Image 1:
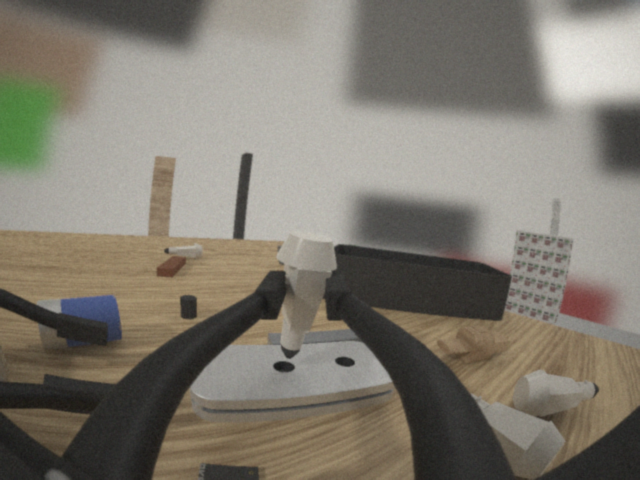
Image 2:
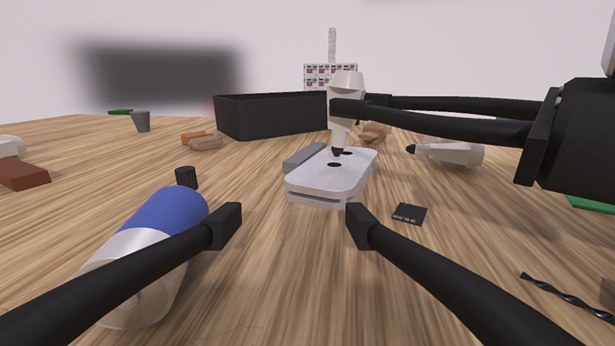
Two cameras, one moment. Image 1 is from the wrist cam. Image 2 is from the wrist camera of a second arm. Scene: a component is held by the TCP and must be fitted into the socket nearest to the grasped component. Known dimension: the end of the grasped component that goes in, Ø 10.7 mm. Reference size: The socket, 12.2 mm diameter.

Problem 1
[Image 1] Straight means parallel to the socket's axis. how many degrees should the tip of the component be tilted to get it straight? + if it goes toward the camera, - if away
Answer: +5°
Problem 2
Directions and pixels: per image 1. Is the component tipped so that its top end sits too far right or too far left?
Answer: right
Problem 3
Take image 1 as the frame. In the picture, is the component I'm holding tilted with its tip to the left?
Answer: Yes
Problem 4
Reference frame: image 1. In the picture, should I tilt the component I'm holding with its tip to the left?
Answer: No
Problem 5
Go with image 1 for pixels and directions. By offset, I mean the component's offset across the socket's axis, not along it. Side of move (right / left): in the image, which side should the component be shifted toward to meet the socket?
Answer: Left
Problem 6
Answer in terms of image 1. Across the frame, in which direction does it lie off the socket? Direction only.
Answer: right
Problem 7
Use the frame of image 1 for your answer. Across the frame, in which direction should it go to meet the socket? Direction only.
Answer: left
